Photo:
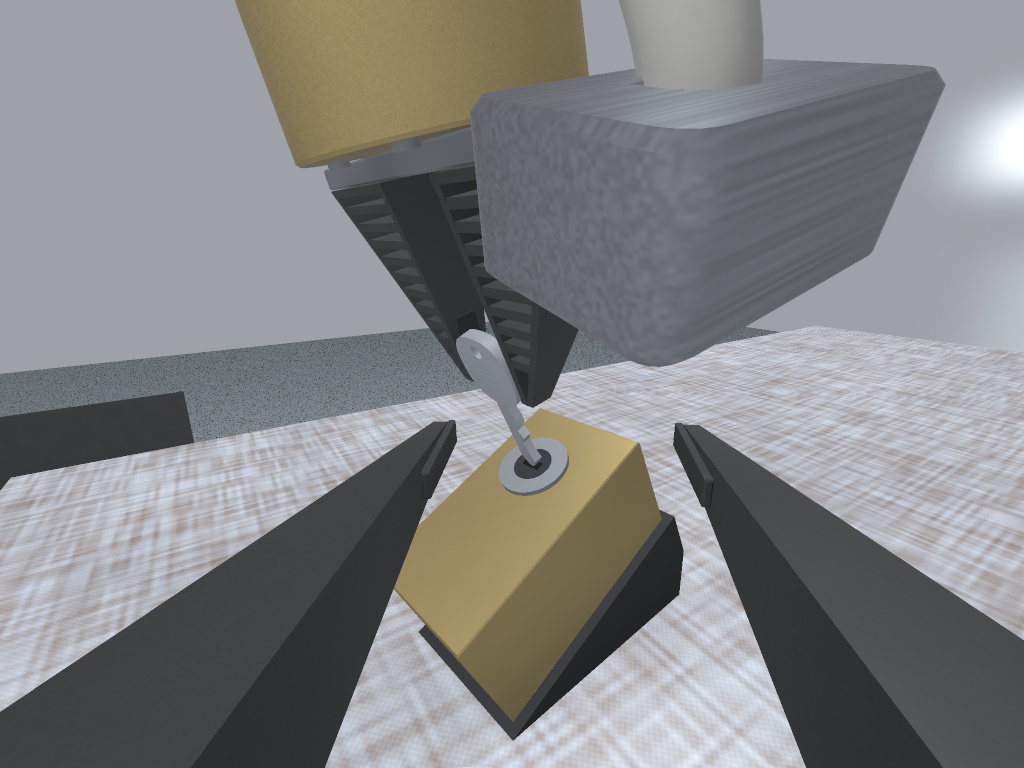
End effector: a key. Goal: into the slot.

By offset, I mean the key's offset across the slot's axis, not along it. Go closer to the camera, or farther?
Farther.
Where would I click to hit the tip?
(534, 462)
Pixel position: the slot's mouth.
(532, 463)
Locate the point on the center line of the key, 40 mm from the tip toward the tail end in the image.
(485, 357)
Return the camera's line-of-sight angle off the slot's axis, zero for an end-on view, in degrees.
48.1°
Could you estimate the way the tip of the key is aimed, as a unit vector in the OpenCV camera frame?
[0.34, 0.77, 0.53]
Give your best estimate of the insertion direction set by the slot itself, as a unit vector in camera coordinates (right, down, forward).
[0.35, 0.77, 0.53]
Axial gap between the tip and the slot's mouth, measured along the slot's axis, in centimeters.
0.1 cm
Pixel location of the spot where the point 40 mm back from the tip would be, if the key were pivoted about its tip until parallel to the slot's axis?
(485, 357)
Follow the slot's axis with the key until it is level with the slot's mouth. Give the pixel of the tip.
(536, 464)
